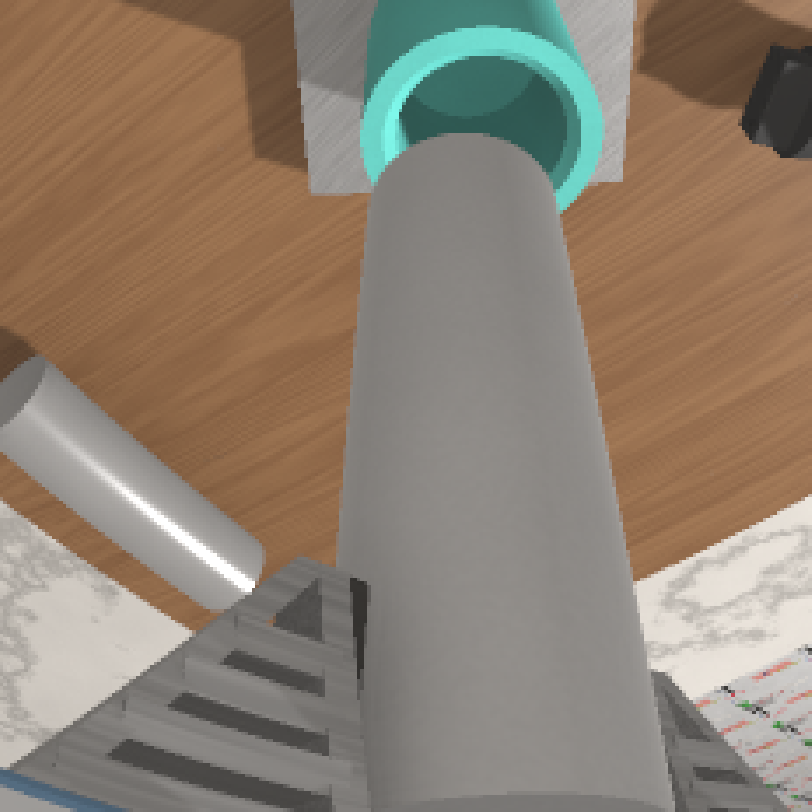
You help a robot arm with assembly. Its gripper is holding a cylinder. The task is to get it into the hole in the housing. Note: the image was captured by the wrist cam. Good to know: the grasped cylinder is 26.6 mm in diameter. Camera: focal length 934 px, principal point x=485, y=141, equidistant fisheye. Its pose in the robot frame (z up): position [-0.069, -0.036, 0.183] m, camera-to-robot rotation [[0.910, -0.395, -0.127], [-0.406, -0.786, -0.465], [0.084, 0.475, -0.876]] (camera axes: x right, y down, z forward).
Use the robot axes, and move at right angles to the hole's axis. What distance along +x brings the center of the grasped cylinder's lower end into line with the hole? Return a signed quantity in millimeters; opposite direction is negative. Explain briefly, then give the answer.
Move right ≈ 4.5 mm, along [0.95, -0.30, 0.00]
Move farther from the camera ≈ -1.3 mm, along [-0.30, -0.95, 0.00]
x: 4.5 × 0.95 + -1.3 × -0.3 = 4.7 mm
Answer: 4.7
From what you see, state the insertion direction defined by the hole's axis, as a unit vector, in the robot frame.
[0.00, 0.00, -1.00]
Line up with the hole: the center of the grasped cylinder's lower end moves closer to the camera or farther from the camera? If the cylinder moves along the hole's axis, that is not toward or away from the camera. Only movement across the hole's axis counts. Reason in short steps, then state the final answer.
Tip at x=463, y=215, hole at x=483, y=140
Gap along the axis ≈ 18.5 mm
Pushed straight in, it lands at x=455, y=151
Its miss has a component of 7.3 px farther from the camera
Scale that way ≈ 5.57 px/mm
Offset = 7.3 / 5.57 = 1.3 mm
Answer: closer
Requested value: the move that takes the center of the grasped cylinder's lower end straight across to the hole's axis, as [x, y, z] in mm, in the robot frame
[4.7, -0.1, 0.0]
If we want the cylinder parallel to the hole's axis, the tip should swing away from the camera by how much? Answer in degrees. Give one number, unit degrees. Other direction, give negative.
0
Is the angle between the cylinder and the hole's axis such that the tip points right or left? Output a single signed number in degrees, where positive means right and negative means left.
2
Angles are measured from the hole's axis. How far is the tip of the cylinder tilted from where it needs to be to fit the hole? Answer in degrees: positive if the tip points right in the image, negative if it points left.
+2°
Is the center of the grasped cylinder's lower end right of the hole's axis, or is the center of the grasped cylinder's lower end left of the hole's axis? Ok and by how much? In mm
left, 4.5 mm
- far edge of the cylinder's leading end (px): x=474, y=289
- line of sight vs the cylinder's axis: 34°
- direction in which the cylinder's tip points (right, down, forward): [-0.05, -0.49, 0.87]
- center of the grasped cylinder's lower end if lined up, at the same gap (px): x=494, y=203
